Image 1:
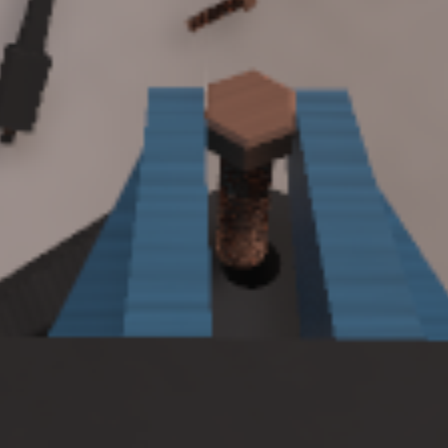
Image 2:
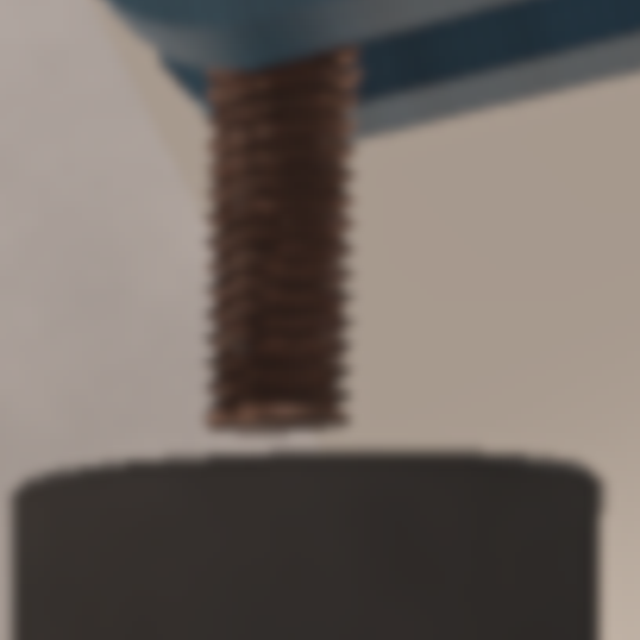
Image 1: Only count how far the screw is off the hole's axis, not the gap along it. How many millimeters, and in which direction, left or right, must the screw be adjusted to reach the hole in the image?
1 mm, right
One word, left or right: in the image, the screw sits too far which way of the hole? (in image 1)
left
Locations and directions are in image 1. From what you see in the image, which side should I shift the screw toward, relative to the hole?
The right
